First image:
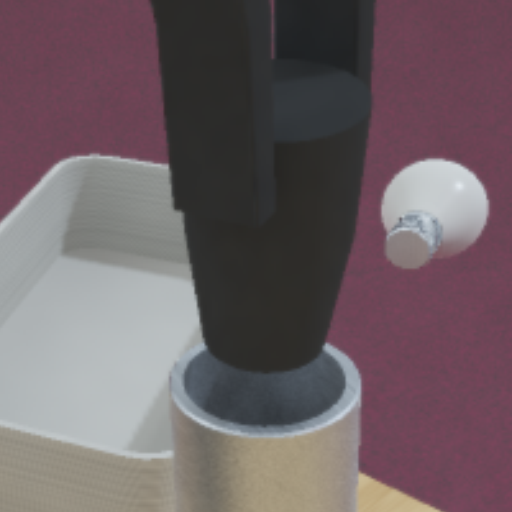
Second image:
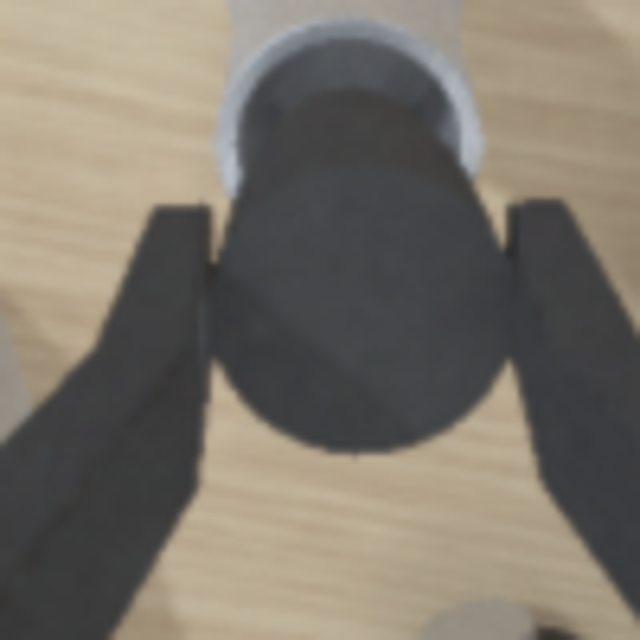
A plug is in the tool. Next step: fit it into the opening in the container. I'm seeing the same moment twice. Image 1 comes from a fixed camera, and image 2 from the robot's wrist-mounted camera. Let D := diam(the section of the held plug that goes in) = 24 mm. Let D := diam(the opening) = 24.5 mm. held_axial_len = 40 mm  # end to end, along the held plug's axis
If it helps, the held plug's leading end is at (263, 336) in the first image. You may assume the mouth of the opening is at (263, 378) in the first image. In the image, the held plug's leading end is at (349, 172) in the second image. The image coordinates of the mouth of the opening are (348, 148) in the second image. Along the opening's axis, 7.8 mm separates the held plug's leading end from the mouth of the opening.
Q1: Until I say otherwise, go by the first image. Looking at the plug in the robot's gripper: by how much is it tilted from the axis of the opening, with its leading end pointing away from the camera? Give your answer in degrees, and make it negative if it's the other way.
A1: +3

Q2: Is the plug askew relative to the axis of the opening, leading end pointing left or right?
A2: left
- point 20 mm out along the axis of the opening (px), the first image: (261, 268)
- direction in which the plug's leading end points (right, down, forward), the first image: [0.11, 0.83, 0.55]
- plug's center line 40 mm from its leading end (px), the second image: (363, 315)
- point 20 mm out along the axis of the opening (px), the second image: (350, 217)
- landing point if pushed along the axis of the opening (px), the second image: (348, 147)
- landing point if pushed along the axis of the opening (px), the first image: (263, 379)
